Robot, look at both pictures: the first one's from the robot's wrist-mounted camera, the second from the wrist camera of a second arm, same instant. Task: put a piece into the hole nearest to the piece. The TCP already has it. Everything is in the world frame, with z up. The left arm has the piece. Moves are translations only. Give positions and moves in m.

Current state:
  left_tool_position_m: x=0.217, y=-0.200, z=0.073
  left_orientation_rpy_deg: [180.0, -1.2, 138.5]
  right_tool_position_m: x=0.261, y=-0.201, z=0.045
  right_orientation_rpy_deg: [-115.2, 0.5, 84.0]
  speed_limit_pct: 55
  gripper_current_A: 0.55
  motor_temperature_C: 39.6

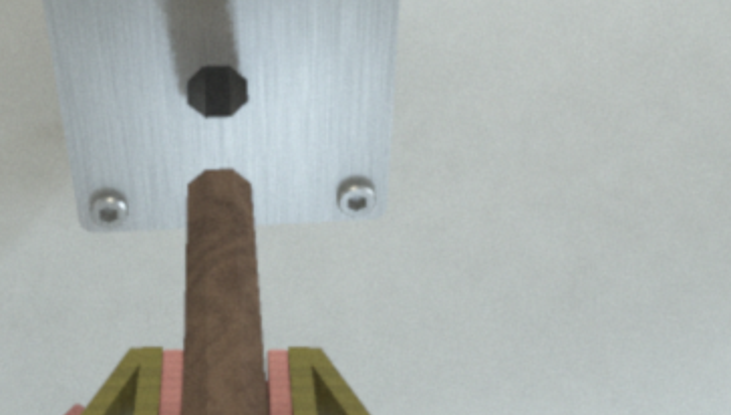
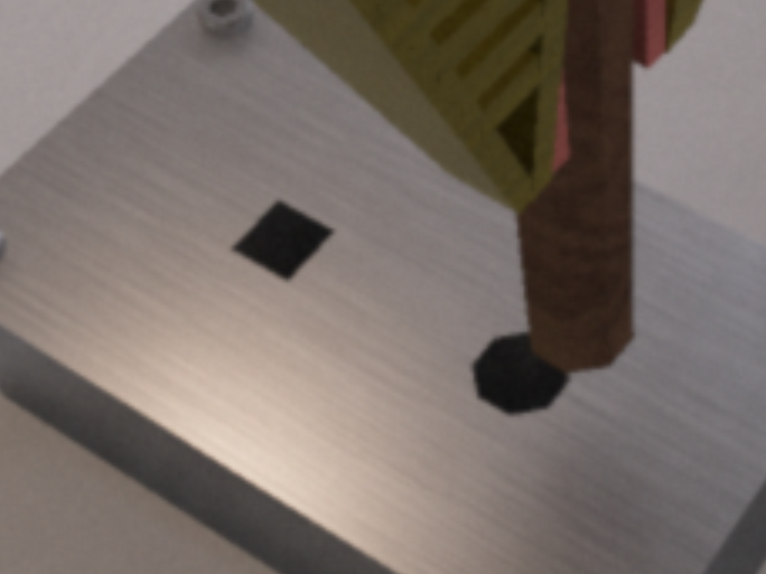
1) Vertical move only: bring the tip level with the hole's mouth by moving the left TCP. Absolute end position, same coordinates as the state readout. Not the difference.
x=0.217, y=-0.200, z=0.058
